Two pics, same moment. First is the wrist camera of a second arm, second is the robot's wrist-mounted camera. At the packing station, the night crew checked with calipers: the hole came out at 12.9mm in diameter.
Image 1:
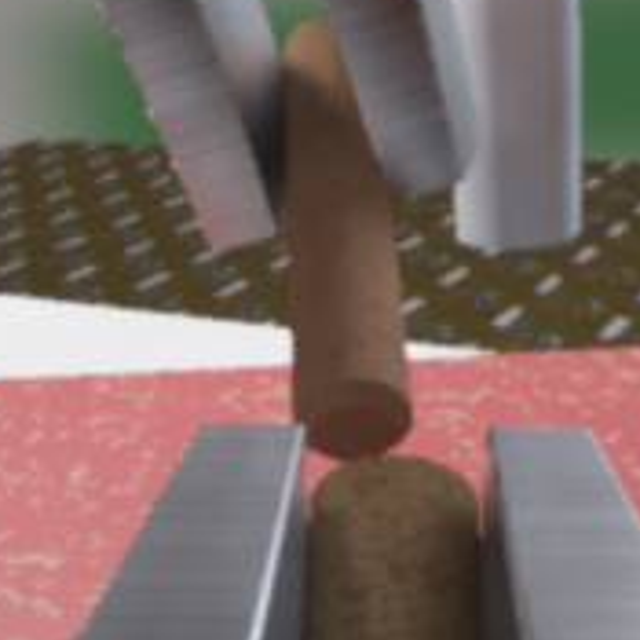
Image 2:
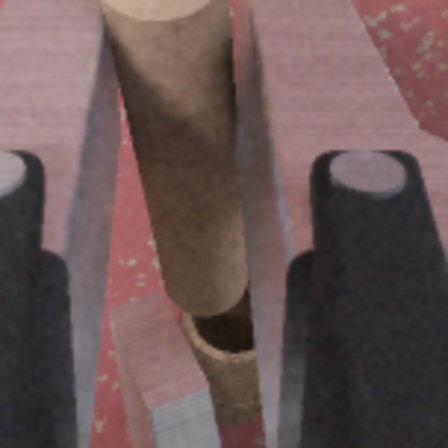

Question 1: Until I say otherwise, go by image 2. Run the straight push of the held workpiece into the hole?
No. Tilt the held workpiece's rear end 5° right, pivoting on its tip. Move the held workpiece 4 mm right. Then guide it straight in.
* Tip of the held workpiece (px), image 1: [354, 435]
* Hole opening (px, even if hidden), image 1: [394, 507]
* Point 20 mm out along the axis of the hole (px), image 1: [396, 348]
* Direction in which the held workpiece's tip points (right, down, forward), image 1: [0.07, 0.79, -0.61]
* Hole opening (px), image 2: [233, 310]
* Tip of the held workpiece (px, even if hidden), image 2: [206, 280]
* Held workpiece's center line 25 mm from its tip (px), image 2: [193, 193]
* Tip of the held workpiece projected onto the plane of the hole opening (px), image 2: [204, 309]
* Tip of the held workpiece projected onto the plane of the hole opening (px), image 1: [350, 517]
